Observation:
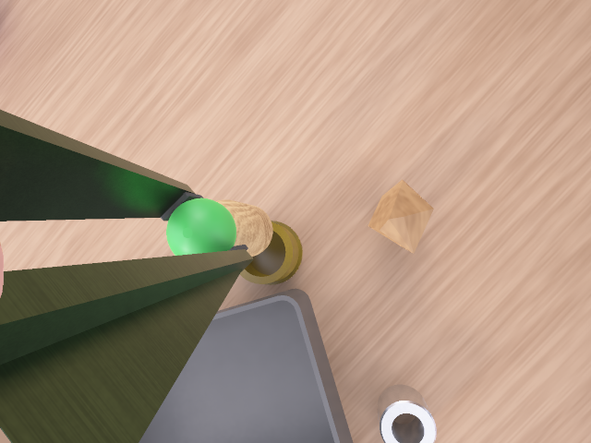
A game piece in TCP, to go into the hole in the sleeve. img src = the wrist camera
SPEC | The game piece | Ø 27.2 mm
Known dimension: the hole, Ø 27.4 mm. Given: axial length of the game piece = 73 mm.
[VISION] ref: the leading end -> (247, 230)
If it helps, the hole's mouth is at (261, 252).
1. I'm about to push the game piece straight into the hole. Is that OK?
Not yet. Tilt the game piece's tail end 4.3° toward the top of the picture and 2.1° further from the camera, pivoting on its leading end. Move the game piece 10.3 mm toward the bottom of the picture and 5.1 mm nearer to the camera. Then guide it straight in.
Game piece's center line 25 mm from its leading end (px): (232, 231)
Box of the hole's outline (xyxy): [238, 227, 285, 276]
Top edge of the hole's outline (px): (265, 228)
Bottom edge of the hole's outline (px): (257, 276)
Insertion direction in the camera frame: [0.17, 0.08, 0.98]
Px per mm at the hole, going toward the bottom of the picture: 1.8
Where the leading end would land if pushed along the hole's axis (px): (255, 232)
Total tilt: 4.8°
